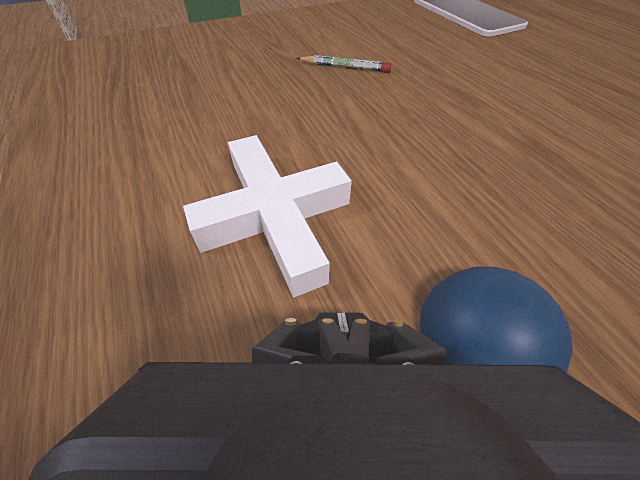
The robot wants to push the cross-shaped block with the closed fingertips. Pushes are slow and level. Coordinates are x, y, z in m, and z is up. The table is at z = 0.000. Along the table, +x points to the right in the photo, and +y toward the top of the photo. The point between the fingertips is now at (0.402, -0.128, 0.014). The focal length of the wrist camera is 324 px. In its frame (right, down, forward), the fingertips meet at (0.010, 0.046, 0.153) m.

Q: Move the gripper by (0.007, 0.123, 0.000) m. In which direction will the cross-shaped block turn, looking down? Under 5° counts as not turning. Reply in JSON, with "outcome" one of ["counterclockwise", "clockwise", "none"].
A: {"outcome": "counterclockwise"}

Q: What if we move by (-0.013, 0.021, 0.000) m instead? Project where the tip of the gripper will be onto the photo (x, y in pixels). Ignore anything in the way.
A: (312, 297)

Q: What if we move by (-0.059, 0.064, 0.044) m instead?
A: (220, 175)
